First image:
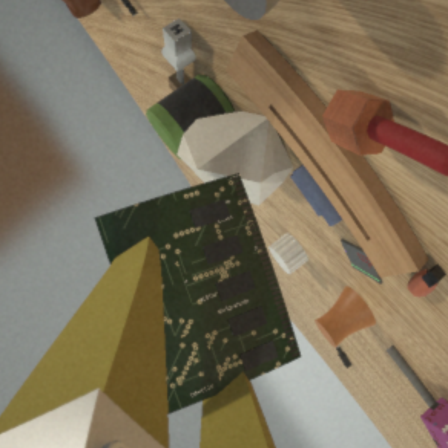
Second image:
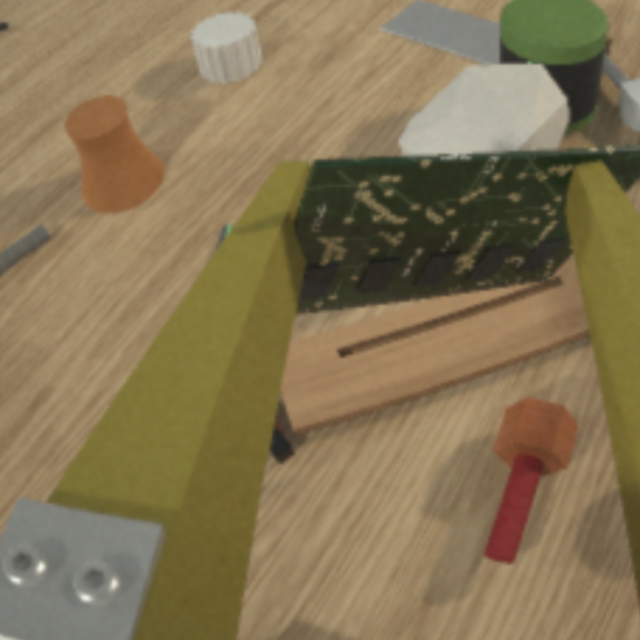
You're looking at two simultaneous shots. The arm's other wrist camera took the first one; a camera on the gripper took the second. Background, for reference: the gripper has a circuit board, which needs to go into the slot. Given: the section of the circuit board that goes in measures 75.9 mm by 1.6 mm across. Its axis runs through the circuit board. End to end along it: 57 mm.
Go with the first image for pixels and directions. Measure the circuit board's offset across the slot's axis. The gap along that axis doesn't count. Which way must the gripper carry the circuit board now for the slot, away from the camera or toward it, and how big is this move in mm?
Away from the camera, 7.1 mm.
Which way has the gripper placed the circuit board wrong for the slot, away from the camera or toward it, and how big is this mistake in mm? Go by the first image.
Toward the camera, 7.1 mm.
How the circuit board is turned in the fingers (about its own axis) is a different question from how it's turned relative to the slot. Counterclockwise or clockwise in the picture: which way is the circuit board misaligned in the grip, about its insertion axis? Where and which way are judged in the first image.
counterclockwise
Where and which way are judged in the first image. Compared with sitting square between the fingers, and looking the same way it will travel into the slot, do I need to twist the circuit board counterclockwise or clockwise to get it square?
clockwise
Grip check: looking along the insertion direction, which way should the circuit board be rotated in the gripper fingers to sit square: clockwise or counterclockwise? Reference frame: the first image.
Clockwise
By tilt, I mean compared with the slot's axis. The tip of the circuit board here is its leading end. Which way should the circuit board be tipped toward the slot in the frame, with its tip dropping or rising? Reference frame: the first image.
rising
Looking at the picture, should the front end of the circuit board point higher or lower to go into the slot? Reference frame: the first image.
higher
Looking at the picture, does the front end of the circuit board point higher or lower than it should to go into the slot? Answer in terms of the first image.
lower
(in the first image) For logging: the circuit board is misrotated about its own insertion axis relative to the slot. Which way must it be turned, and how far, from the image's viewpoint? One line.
counterclockwise 3 degrees
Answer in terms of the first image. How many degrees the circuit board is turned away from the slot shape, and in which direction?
3° clockwise
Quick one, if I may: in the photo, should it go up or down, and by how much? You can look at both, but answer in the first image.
Up, 17.9 mm
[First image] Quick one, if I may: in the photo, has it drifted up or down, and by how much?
Down, 17.9 mm
